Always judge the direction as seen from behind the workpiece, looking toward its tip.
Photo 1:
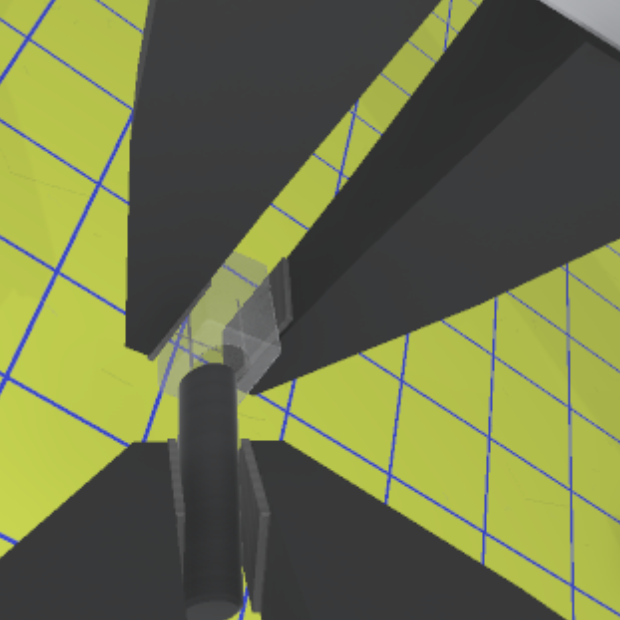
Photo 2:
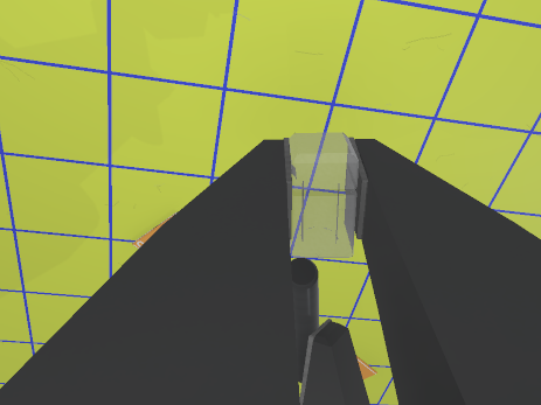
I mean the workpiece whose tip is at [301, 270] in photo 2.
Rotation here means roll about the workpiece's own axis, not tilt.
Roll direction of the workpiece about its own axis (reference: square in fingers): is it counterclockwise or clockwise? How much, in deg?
clockwise, 27.6°
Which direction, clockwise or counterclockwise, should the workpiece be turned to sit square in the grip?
counterclockwise
